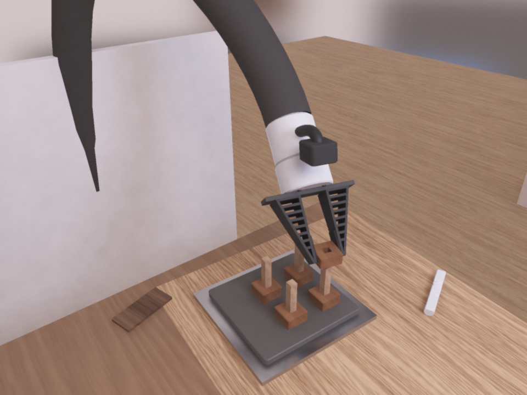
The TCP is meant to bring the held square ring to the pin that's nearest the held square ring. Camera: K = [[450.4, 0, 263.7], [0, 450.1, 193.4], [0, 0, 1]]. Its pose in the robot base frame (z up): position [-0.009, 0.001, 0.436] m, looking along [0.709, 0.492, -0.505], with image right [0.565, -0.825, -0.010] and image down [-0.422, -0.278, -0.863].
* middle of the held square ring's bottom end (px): [325, 259]
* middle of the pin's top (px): [326, 266]
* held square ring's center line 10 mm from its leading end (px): [326, 252]
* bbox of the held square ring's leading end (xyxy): [309, 249, 342, 269]
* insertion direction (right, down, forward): [0.01, 0.86, 0.51]
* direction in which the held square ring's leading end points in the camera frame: [0.01, 0.86, 0.51]
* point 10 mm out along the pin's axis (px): [326, 259]
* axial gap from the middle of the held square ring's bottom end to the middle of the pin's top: 11 mm
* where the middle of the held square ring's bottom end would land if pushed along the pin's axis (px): [325, 266]
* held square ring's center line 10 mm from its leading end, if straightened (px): [326, 252]

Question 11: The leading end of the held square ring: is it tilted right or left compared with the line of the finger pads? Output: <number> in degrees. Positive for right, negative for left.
0

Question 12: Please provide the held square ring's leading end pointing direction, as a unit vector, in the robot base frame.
[0.00, 0.00, -1.00]

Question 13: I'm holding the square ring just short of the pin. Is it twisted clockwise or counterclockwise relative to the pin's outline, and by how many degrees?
Clockwise, 14 degrees.

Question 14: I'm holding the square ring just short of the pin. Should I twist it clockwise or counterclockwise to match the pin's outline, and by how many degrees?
Counterclockwise, 14 degrees.

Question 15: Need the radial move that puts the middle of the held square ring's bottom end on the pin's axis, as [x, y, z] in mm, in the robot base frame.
[1.2, -0.9, 0.0]

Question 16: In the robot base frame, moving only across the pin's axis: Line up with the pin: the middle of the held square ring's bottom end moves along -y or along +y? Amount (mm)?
1 mm -y

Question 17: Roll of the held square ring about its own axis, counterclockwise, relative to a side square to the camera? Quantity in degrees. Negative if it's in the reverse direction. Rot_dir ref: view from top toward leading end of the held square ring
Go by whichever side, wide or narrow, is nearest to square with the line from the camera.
30
